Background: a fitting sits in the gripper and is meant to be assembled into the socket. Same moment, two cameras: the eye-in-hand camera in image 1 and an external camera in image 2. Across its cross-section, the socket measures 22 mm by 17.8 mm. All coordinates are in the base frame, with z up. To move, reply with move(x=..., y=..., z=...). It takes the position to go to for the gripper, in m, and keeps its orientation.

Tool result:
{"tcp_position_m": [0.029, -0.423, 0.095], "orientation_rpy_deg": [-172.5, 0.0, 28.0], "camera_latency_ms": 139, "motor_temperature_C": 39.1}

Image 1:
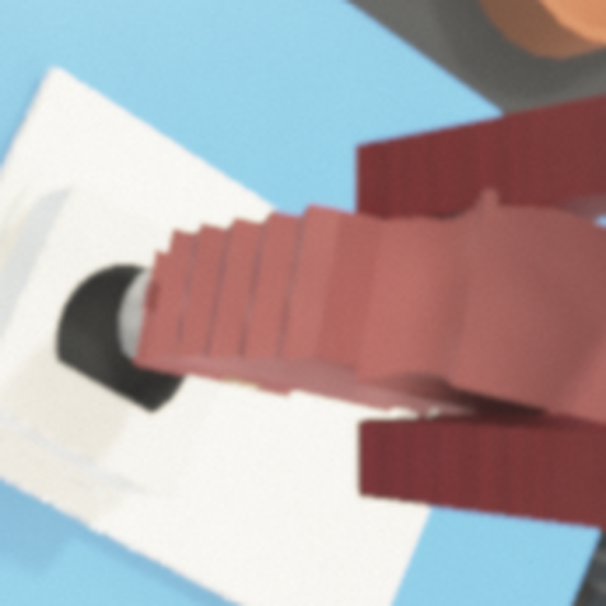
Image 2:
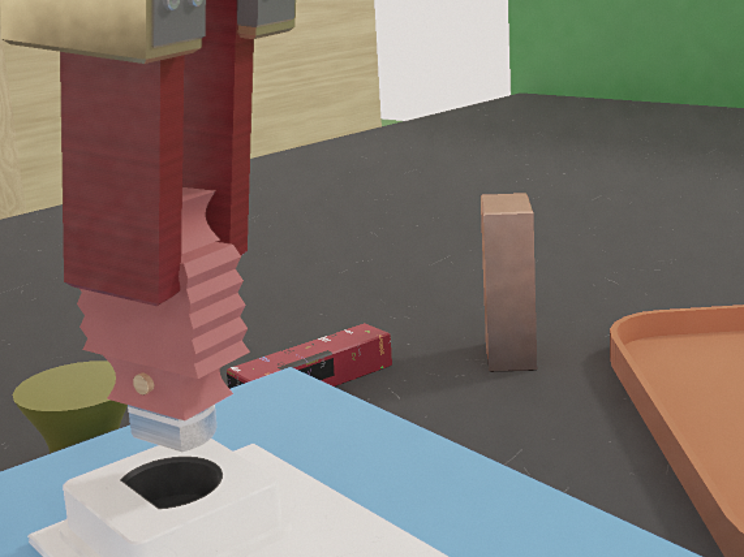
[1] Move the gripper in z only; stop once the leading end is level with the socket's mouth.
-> move(x=0.029, y=-0.423, z=0.084)

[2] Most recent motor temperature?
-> 39.1 C

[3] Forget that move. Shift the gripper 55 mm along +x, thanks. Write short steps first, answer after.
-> Now at [0.029, -0.423, 0.095]
Move by [0.055, 0.000, 0.000]
x: 0.029 + 0.055 = 0.084
y: -0.423 + 0.000 = -0.423
z: 0.095 + 0.000 = 0.095
Answer: move(x=0.084, y=-0.423, z=0.095)
